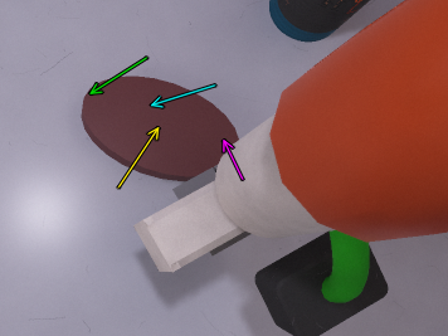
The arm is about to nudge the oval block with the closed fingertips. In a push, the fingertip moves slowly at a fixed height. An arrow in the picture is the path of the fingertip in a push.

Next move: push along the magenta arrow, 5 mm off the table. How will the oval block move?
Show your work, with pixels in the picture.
The push goes from (242, 179) to (223, 140).
In the picture, it goes mostly up.
The center of mass is at (157, 128).
The push's line passes right of the center of mass.
Pushing up, right of the center of mass, turns it counterclockwise.
Answer: It slides, and turns counterclockwise by about 15° (seen from above).
